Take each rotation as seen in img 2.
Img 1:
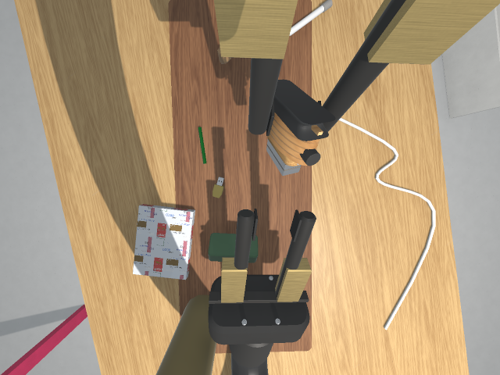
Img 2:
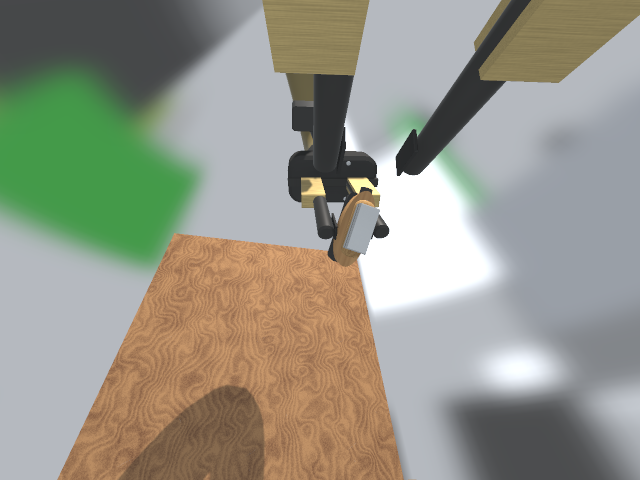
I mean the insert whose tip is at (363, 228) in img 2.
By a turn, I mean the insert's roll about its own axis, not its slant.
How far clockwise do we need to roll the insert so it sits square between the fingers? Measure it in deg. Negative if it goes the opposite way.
-19
